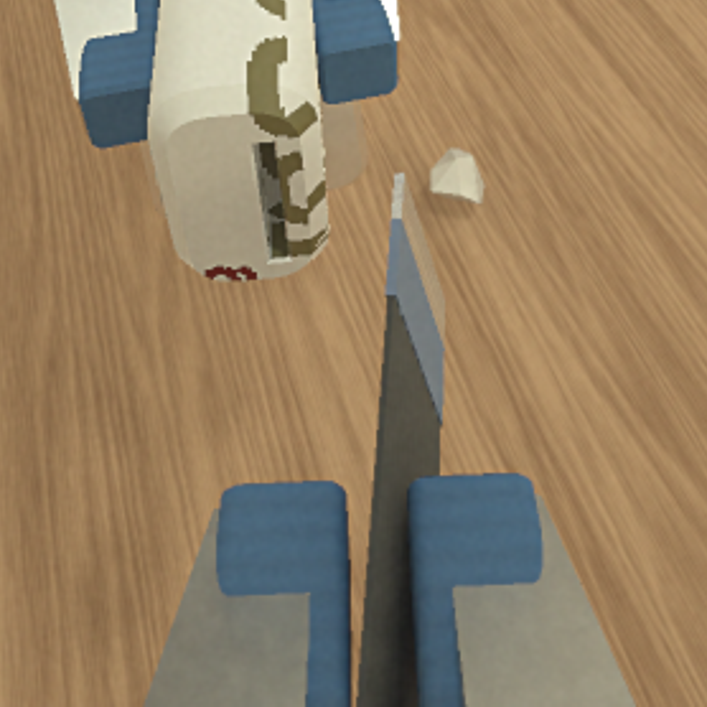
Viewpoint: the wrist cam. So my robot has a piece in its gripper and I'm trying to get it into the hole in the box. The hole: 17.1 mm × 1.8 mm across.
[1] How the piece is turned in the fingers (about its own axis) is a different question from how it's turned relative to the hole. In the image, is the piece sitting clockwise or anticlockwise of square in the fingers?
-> anticlockwise

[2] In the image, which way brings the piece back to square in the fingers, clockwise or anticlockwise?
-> clockwise

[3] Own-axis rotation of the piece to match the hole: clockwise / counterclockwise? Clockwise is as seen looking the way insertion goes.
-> clockwise

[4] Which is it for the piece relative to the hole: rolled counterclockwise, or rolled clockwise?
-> counterclockwise

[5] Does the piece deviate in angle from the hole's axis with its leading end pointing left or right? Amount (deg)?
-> 10 degrees right

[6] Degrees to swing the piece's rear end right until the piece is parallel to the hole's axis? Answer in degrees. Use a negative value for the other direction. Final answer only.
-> 10

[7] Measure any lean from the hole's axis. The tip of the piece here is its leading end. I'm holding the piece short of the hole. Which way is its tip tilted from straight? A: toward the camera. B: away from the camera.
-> B

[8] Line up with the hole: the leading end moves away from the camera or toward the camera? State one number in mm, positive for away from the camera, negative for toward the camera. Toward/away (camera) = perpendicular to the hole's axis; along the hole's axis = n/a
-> 4

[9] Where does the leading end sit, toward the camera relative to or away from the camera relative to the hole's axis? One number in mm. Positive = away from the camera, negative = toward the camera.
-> -4
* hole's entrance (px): [271, 206]
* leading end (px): [421, 240]
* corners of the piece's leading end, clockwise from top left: [394, 173], [404, 173], [445, 301], [436, 302]
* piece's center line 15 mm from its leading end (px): [411, 436]
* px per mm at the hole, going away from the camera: 6.8
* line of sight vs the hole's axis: 56 degrees
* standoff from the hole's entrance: 7 mm
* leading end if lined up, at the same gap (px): [272, 285]
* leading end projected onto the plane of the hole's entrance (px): [409, 162]
